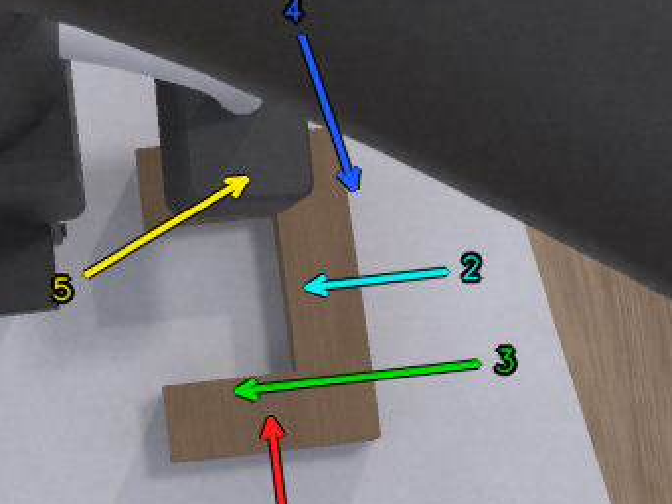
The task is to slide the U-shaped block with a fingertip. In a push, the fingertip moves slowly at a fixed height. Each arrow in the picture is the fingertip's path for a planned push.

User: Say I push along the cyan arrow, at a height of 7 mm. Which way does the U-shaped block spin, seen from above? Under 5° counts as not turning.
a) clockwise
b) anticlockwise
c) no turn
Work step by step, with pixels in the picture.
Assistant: The push goes from (444, 271) to (308, 287).
In the picture, it goes mostly left.
The center of mass is at (273, 292).
The push's line passes through the center of mass.
Pushing left, through the center of mass, slides it with almost no turn.
Answer: c
